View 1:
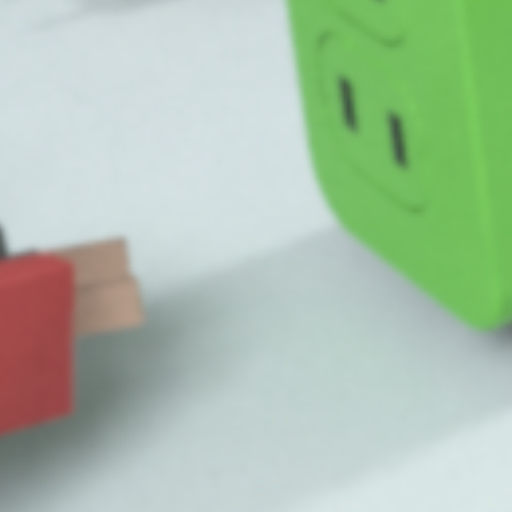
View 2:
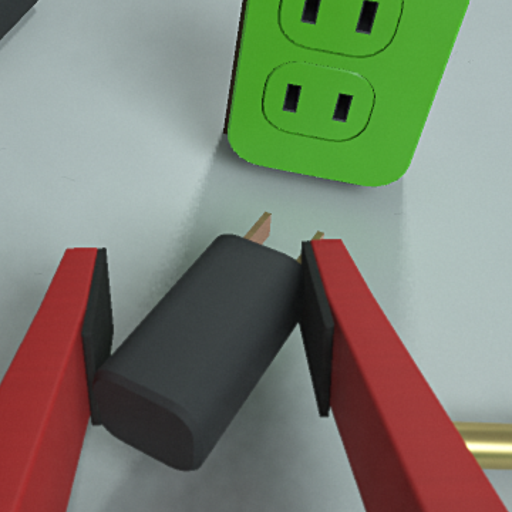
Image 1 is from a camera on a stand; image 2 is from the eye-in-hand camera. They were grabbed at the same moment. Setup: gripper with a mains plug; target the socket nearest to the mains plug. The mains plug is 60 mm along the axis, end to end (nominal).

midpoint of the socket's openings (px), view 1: (372, 122)
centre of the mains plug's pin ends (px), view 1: (135, 279)
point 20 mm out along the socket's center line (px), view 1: (244, 176)
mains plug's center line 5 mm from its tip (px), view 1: (97, 286)
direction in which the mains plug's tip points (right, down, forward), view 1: [0.98, -0.16, 0.09]
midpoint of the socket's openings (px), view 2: (317, 103)
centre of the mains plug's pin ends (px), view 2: (293, 232)
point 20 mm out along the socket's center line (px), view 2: (310, 153)
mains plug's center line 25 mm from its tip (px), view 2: (240, 300)
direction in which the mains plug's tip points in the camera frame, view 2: [0.51, -0.52, 0.69]
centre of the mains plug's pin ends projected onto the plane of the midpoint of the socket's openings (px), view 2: (308, 130)
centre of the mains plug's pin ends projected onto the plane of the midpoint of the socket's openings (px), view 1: (378, 175)

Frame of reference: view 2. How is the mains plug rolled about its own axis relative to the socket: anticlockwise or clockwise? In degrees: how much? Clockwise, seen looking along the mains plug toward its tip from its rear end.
6.6 degrees anticlockwise

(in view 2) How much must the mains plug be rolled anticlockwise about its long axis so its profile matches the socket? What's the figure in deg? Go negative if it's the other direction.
-6.6

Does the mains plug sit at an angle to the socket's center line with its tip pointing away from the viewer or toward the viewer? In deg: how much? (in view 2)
4.2 degrees away

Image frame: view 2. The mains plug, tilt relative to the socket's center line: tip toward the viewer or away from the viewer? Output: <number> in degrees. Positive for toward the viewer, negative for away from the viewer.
-4.2

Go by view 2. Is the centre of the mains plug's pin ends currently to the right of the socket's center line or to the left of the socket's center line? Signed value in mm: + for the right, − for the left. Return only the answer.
-1

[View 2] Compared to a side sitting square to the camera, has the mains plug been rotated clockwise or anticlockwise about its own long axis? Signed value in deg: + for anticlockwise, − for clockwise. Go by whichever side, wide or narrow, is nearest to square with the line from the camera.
+23.7

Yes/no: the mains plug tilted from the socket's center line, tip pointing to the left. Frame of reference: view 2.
no

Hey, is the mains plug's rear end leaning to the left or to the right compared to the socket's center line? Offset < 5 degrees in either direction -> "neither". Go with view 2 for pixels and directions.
left

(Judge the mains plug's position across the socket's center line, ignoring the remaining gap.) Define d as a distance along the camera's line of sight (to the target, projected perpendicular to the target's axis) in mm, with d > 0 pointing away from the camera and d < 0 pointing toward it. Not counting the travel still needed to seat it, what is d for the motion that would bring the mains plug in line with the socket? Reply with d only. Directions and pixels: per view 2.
-9

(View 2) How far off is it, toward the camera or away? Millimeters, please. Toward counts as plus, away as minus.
-9 mm
